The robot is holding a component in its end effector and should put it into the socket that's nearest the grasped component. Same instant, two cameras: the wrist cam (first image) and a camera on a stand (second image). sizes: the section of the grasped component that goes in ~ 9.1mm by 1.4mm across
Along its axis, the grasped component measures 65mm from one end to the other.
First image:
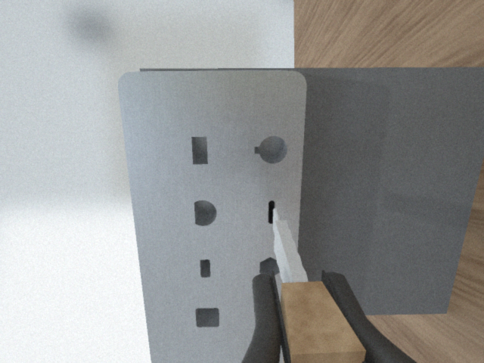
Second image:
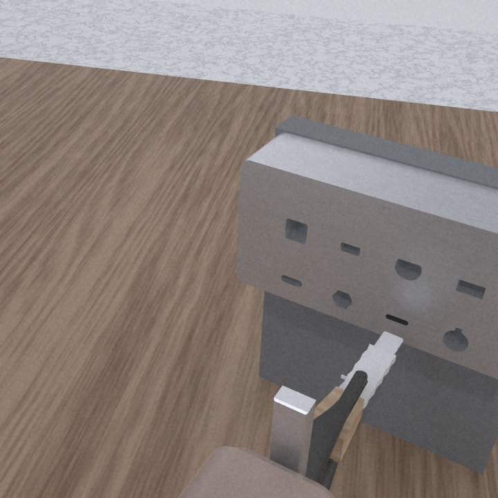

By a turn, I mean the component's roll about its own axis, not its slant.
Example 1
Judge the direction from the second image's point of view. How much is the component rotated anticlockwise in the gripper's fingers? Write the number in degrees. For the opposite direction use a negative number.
-0.1
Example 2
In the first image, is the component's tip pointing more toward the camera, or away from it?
away
